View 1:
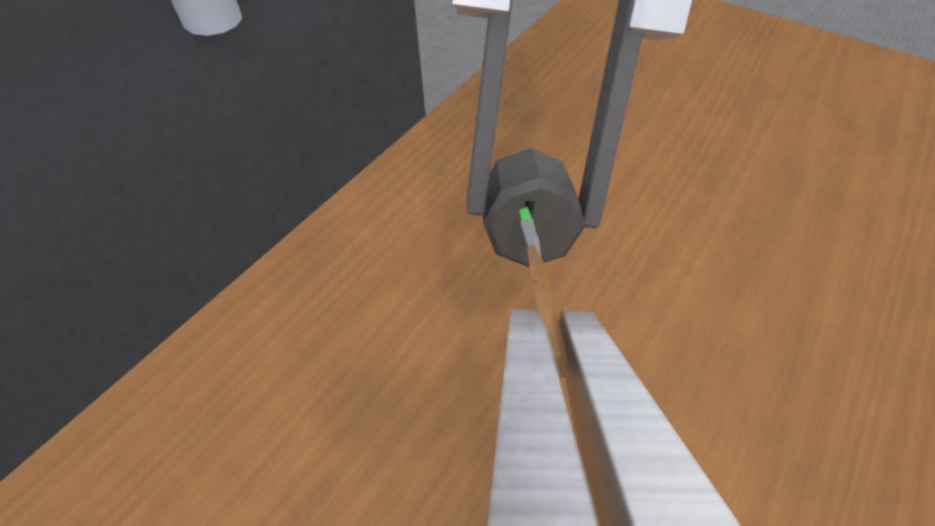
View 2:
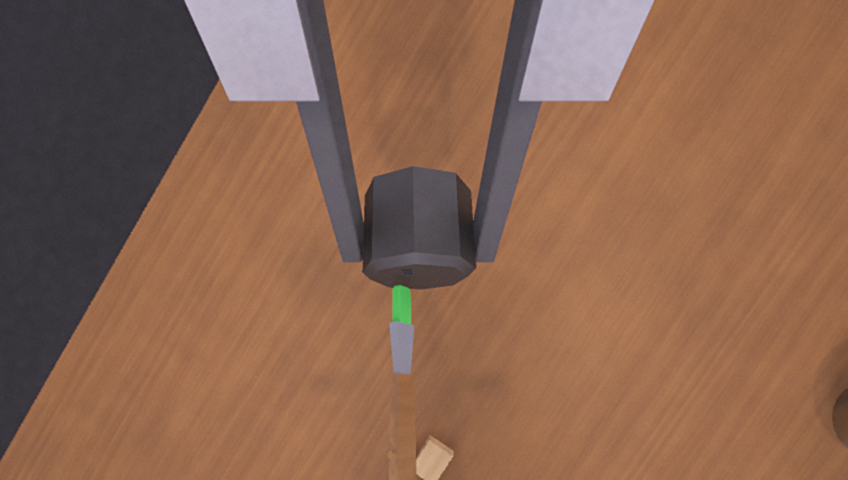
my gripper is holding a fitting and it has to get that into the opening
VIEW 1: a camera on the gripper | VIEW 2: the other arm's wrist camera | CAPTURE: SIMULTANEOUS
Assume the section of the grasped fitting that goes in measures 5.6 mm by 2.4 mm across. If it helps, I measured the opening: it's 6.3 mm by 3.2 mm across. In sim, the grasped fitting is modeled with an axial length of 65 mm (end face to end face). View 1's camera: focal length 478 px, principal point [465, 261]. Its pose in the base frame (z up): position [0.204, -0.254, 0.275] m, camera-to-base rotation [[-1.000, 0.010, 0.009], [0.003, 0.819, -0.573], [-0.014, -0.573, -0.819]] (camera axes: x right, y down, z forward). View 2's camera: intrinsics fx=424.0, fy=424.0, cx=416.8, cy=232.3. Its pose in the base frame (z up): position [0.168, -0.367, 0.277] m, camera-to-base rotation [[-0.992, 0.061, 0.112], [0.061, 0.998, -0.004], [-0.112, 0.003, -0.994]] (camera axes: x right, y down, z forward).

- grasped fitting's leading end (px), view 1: [526, 214]
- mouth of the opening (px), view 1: [529, 209]
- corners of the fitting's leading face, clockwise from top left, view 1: [520, 209], [526, 207], [531, 218], [525, 221]
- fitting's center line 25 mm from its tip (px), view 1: [535, 257]
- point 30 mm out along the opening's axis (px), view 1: [540, 261]
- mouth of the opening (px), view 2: [407, 272]
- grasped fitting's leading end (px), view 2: [401, 287]
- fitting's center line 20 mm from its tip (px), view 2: [402, 361]
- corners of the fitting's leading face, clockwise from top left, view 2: [394, 286], [400, 285], [408, 288], [403, 289]
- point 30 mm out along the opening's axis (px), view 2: [408, 383]
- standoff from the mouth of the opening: 4.5 mm
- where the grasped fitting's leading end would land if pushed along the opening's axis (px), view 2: [401, 271]
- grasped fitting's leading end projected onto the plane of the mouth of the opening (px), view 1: [524, 207]

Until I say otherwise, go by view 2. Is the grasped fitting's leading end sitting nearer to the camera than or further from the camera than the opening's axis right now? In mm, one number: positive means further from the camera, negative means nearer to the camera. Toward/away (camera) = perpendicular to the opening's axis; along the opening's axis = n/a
-0.6

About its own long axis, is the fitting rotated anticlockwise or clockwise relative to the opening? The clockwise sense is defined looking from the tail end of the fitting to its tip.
anticlockwise

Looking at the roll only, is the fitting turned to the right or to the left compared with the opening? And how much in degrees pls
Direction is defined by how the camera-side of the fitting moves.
27.6° left

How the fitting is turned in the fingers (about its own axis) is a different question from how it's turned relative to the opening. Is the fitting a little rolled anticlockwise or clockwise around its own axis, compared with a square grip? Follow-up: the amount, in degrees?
27.6° anticlockwise

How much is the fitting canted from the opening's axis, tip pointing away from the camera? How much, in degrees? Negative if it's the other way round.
0.2
